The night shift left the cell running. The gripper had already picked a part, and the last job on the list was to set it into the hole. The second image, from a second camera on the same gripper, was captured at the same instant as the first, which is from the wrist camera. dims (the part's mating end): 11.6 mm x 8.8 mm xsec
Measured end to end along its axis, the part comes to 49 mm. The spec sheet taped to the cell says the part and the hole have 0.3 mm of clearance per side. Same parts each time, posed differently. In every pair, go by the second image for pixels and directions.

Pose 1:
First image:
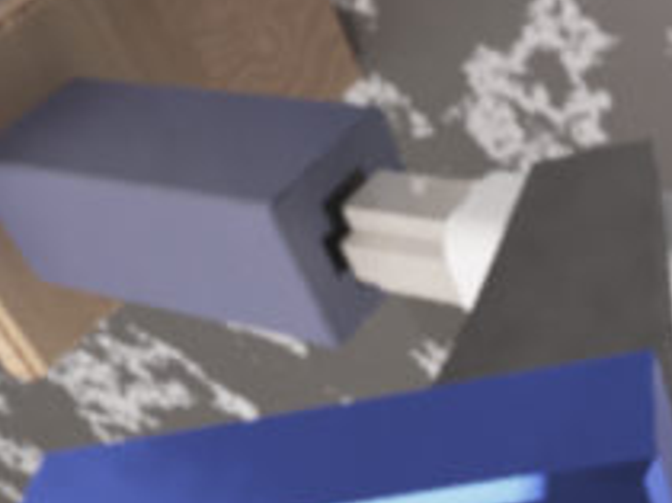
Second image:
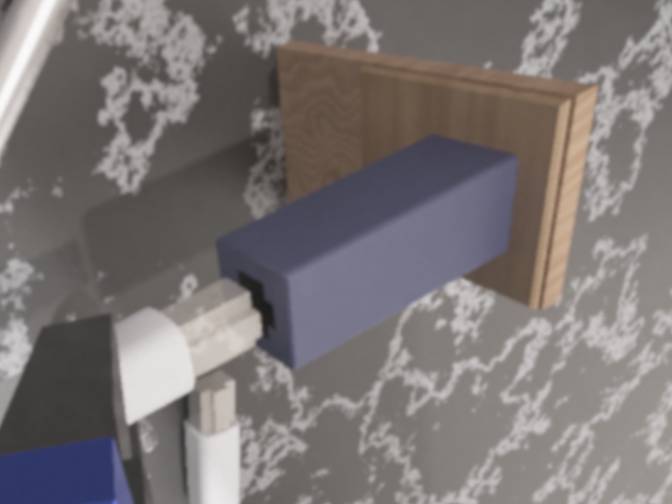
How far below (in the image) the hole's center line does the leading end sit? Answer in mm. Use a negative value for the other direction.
0.0
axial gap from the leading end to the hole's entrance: 2.6 mm

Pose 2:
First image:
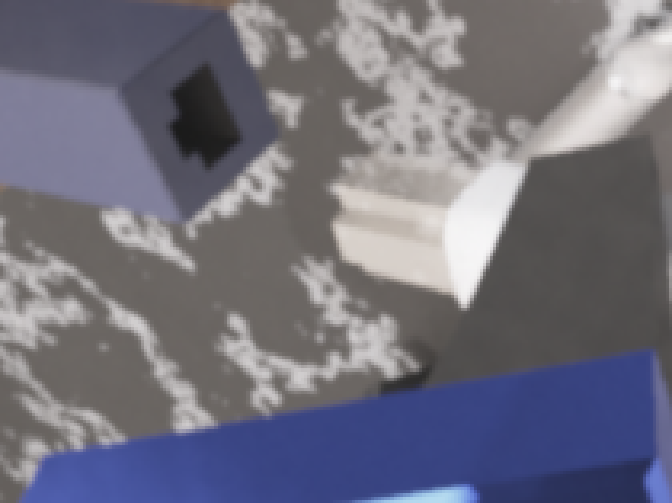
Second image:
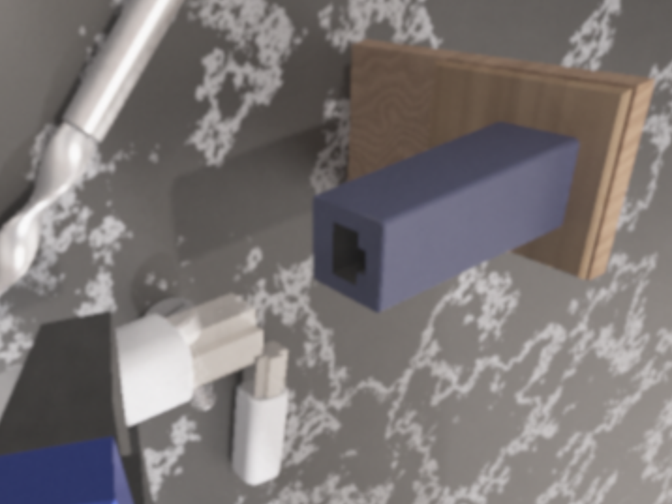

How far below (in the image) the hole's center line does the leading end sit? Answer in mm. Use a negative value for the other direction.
5.1
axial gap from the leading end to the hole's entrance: 32.1 mm
